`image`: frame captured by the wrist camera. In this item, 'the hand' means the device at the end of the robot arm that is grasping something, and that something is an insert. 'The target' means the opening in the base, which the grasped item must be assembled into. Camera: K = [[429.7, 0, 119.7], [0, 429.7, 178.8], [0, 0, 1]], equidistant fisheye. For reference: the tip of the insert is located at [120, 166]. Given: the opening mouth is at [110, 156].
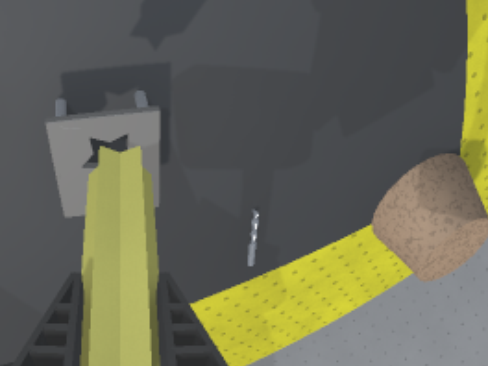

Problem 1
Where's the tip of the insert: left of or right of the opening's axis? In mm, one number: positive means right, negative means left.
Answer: 2.9

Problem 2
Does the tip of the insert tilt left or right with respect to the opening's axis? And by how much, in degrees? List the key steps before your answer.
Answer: Tip at [120, 166]
50 mm back along its center line: [120, 293]
If it were straight, that would be at [140, 290]
The difference has a component of 19.9 px left
At about 3.82 px/mm, that's 19.9 / 3.82 = 5.2 mm
Its tail end leans asin(5.2 / 50) = 6° that way, so its tip points right
So: right, 6°

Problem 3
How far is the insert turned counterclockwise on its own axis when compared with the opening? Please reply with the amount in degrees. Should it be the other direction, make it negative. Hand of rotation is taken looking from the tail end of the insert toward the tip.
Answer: -3

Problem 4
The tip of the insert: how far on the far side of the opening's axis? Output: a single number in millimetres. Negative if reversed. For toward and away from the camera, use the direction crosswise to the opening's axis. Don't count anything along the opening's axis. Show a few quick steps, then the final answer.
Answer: Tip at [120, 166], opening at [110, 156]
Gap along the axis ≈ 34.0 mm
Pushed straight in, it lands at [111, 112]
Its miss has a component of 43.8 px toward the camera
Scale that way ≈ 1.91 px/mm
Offset = 43.8 / 1.91 = 22.9 mm
So: -22.9

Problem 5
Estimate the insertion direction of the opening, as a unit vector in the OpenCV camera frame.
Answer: [-0.10, -0.67, 0.74]

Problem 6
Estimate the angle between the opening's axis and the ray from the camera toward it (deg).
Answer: 39°

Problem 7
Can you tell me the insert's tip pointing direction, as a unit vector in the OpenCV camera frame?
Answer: [0.00, -0.68, 0.73]
